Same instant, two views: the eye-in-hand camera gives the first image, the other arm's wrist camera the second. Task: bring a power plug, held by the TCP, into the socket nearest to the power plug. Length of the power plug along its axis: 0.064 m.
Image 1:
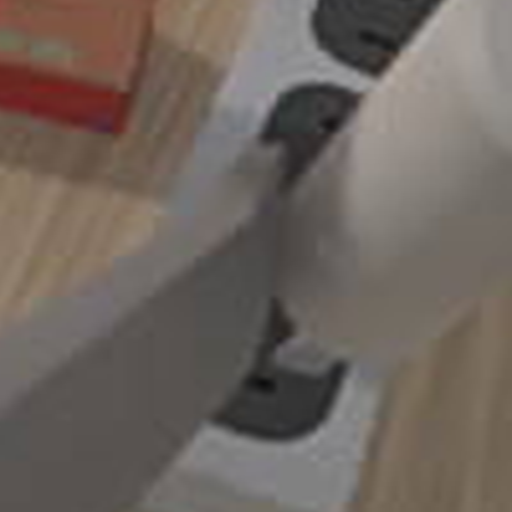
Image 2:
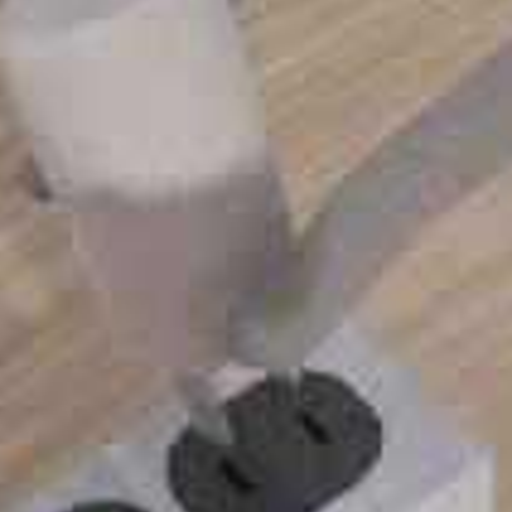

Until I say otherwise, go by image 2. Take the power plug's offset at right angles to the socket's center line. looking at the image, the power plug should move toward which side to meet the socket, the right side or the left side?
the right side

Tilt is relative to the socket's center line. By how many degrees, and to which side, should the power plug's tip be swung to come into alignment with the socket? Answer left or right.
4 degrees, left

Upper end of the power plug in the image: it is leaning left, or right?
left

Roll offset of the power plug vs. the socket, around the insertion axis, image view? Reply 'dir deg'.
ccw 12

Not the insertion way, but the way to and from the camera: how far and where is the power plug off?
2.8 mm too far from the camera

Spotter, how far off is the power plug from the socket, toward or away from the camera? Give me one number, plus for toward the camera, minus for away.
-2.8 mm

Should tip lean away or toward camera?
away

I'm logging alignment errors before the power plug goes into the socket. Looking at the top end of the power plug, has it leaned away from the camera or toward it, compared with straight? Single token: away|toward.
away

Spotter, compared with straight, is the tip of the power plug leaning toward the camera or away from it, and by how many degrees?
Toward the camera, 10°
